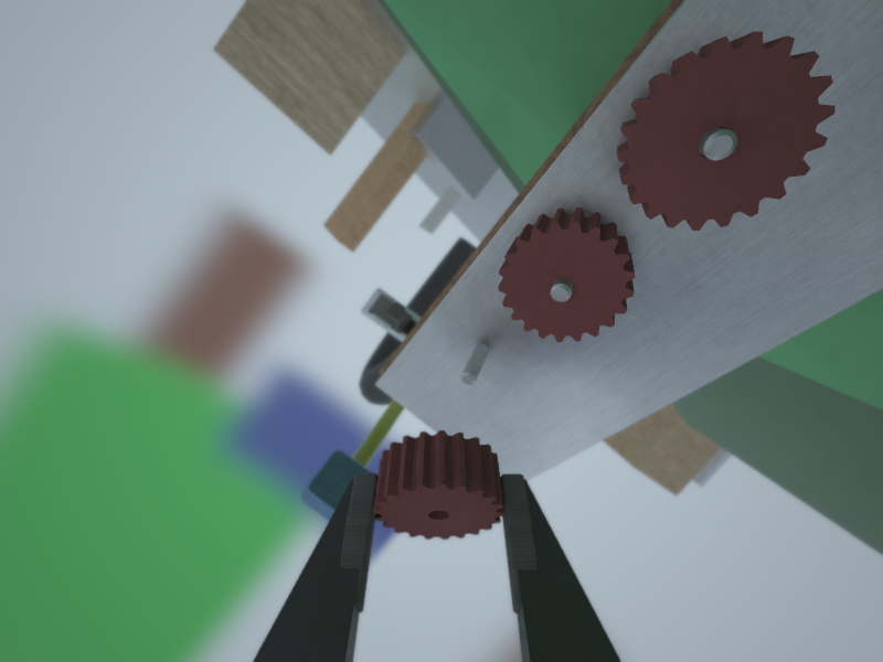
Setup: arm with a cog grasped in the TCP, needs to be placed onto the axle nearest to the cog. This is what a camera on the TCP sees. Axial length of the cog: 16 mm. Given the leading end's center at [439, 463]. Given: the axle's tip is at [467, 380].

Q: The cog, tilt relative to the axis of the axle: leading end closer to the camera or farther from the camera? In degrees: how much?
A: 4 degrees closer

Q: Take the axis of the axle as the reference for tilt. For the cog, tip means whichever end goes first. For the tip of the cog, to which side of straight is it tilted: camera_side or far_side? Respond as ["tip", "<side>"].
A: ["tip", "camera_side"]

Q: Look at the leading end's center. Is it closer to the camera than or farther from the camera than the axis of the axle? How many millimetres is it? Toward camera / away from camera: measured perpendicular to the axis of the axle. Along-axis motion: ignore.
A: 14.5 mm farther

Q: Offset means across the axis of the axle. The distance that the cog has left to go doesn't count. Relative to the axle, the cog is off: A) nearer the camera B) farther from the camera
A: B

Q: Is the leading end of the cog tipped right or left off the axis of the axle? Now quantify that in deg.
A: 22 degrees left

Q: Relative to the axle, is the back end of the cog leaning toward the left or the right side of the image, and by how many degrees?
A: Toward the right side, 22 degrees
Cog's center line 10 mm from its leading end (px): [439, 494]
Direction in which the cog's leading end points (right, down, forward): [0.00, -0.66, 0.75]
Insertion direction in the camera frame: [0.35, -0.50, 0.79]
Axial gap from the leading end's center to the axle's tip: 26.3 mm
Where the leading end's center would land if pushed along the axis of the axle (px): [463, 409]
